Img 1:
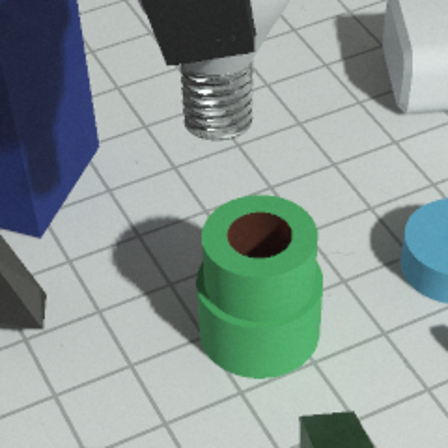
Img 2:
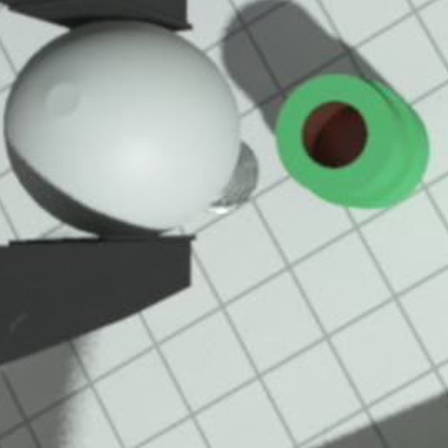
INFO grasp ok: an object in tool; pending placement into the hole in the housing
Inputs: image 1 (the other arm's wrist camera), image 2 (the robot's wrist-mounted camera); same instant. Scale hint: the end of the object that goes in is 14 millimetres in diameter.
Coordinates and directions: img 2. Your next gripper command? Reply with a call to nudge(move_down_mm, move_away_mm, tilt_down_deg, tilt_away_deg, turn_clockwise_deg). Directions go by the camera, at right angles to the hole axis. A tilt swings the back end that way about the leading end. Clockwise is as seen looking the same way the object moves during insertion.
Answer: nudge(-13.7, -4.1, 7, -2, 0)
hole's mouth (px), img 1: (259, 234)
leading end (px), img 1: (218, 123)
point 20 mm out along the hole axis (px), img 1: (259, 167)
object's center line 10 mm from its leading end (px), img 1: (216, 75)
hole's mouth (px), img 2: (334, 134)
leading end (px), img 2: (223, 175)
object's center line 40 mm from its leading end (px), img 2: (93, 114)
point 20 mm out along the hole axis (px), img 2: (305, 122)
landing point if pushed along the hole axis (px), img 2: (300, 188)
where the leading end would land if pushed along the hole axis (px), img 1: (224, 271)
